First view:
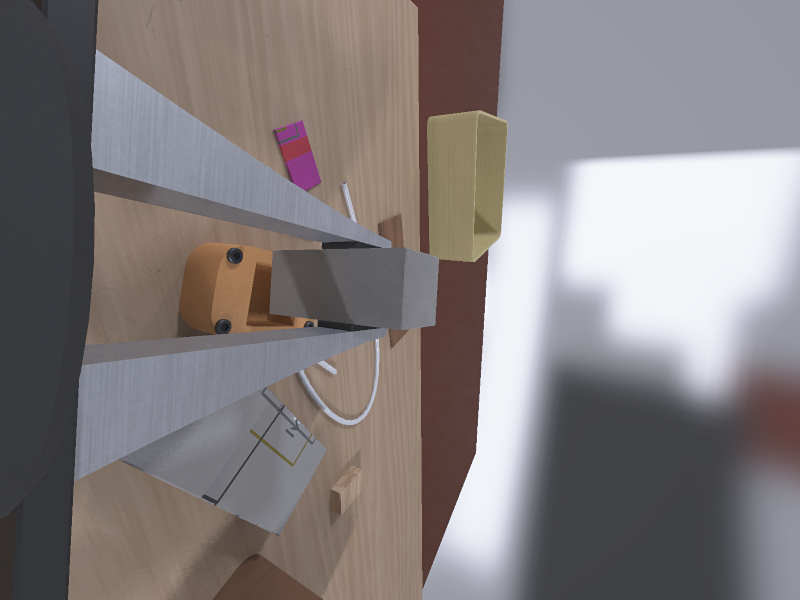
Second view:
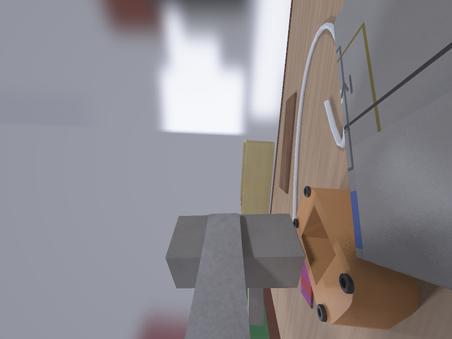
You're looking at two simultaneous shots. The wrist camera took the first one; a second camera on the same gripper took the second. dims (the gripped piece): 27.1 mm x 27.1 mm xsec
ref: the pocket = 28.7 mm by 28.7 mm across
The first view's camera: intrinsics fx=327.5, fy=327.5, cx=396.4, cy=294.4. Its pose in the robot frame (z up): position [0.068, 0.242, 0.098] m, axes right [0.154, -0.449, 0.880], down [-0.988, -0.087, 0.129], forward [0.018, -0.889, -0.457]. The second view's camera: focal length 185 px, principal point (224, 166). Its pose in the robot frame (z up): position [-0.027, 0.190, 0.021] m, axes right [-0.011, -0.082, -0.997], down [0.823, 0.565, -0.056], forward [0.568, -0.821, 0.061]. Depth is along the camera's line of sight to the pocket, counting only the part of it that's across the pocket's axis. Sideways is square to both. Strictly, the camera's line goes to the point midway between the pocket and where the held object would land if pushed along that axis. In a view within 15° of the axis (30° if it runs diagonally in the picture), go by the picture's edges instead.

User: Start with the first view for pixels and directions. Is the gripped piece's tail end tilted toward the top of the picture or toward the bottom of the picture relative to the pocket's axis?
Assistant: up
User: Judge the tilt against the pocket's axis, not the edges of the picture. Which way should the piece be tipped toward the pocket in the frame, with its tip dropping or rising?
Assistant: rising
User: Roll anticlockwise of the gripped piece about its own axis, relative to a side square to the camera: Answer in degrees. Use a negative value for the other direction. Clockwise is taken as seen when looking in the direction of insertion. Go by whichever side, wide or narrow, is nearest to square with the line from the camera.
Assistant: -0.7
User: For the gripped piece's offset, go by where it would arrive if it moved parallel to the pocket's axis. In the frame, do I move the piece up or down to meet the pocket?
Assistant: down
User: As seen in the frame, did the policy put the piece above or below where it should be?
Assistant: Above
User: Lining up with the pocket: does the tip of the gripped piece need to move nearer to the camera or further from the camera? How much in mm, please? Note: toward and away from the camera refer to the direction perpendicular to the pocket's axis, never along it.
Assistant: 0.5 mm nearer
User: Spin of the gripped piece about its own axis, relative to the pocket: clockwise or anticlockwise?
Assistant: anticlockwise
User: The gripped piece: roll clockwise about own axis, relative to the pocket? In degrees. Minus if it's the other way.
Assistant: -4.0
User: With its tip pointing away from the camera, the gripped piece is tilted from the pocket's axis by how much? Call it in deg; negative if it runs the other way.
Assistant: 3.6
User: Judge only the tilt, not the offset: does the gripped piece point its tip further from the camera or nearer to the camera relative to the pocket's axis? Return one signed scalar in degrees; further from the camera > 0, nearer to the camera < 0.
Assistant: 3.6
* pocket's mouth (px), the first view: (276, 296)
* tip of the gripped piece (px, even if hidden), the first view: (294, 283)
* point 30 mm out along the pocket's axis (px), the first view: (326, 305)
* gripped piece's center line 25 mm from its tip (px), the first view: (336, 285)
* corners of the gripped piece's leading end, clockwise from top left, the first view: (272, 251), (316, 258), (313, 311), (269, 312)
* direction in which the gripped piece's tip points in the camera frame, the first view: [-0.86, -0.05, 0.51]
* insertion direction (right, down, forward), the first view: [-0.88, -0.13, 0.46]
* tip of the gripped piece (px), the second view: (293, 248)
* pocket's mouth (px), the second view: (315, 243)
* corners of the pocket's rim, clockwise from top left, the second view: (314, 204), (335, 254), (315, 286), (301, 236)
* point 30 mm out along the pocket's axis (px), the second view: (257, 239)
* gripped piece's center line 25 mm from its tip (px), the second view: (248, 249)
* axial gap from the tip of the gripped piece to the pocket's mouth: 9.4 mm
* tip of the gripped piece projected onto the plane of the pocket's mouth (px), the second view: (310, 250)
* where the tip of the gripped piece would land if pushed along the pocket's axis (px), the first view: (280, 281)
